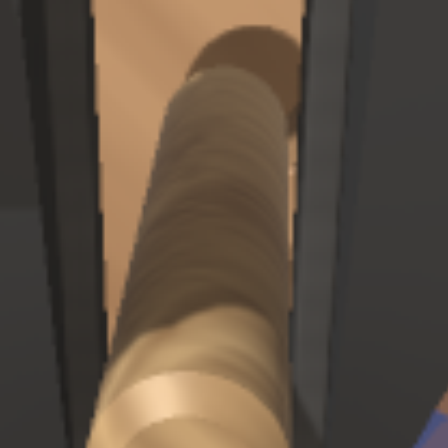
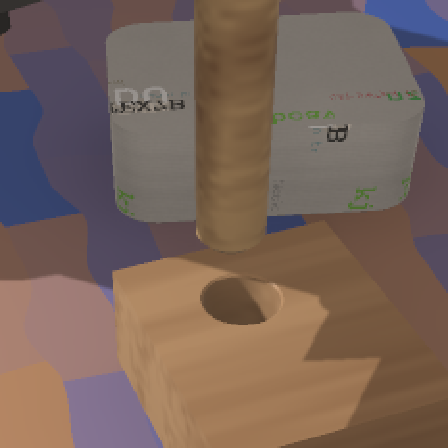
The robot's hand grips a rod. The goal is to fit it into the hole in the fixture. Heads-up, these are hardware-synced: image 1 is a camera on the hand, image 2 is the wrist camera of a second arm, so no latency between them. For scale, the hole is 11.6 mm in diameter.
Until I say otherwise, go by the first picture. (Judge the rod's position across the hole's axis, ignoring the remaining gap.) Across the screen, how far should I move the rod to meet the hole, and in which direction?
3 mm to the right
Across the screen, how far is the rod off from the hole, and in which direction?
3 mm to the left
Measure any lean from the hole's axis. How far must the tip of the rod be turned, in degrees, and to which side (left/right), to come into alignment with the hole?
2 degrees, left
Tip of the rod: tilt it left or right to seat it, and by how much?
Left by 2°
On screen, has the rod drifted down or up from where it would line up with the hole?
Up
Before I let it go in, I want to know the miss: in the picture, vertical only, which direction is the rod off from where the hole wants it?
Up
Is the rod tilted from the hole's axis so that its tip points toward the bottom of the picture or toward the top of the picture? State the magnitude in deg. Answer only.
0°
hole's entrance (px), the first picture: (253, 109)
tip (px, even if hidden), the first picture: (224, 132)
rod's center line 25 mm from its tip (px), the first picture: (213, 237)
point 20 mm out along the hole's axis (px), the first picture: (261, 180)
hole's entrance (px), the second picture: (241, 298)
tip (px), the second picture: (230, 237)
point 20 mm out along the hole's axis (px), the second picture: (248, 177)
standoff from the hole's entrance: 12 mm
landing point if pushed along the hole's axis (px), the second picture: (227, 306)
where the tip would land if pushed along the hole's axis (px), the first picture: (222, 93)
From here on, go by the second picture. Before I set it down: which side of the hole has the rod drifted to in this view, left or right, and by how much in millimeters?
Left, 2 millimeters
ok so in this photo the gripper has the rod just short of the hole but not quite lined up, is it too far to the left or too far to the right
too far to the left
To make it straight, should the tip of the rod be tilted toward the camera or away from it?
The tip should be tilted 2° toward the camera.
